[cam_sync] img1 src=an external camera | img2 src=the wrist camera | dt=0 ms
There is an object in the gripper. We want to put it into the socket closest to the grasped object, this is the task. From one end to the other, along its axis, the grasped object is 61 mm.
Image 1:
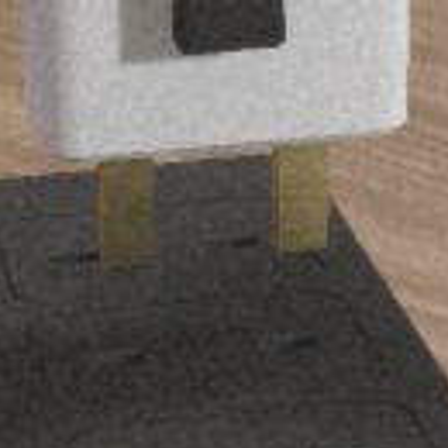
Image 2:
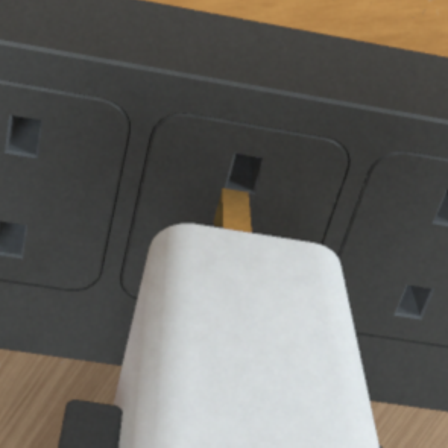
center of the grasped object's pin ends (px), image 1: (213, 256)
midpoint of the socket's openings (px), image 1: (202, 350)
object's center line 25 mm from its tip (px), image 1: (212, 61)
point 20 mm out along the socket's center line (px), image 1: (200, 198)
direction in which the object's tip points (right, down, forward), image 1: [0.06, 0.86, 0.51]
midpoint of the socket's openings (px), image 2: (230, 224)
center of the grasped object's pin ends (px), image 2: (215, 258)
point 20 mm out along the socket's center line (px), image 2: (234, 315)
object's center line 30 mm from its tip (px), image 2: (218, 432)
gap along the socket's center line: 11.1 mm
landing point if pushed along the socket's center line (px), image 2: (215, 211)
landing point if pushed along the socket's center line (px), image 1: (214, 339)
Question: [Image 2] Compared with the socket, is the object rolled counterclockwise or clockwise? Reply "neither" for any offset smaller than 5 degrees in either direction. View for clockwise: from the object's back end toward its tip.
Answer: neither
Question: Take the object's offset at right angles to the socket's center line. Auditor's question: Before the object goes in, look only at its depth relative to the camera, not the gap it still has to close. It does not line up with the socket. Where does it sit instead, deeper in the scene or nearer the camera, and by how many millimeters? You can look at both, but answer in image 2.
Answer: Nearer the camera, 2.8 mm
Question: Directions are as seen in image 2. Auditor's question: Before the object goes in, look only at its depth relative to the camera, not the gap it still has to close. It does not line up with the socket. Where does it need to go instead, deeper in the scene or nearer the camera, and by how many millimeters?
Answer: Deeper in the scene, 2.8 mm
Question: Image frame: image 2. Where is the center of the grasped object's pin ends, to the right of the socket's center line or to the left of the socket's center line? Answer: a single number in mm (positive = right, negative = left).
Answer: -2.6
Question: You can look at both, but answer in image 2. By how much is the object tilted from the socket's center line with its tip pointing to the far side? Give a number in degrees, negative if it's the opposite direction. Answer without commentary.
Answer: 0
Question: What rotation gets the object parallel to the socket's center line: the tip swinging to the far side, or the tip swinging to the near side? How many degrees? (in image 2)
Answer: 0 degrees
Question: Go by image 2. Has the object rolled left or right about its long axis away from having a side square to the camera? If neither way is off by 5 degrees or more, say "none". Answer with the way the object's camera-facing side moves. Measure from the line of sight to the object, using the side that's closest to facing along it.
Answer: right
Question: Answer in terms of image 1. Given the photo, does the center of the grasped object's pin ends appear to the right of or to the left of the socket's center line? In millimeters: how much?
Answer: right, 1.5 mm
